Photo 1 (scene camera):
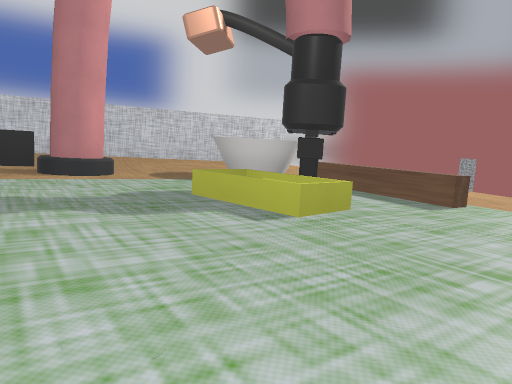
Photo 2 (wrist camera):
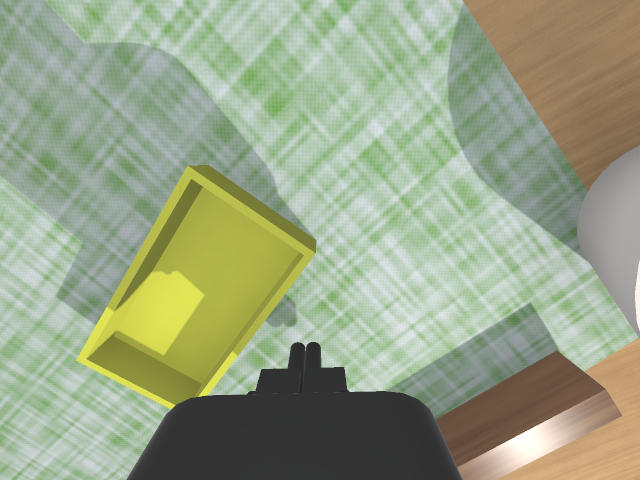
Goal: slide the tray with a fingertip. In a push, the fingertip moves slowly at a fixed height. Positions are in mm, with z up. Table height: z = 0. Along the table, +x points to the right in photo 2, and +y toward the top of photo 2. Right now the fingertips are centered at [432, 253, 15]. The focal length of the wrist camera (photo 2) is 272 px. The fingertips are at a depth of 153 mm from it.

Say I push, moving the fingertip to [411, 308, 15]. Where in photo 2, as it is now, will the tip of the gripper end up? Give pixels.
[262, 263]

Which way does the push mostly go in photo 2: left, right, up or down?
up

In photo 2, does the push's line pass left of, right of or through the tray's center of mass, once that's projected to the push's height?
Right of it

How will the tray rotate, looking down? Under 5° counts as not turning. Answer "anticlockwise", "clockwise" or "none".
anticlockwise
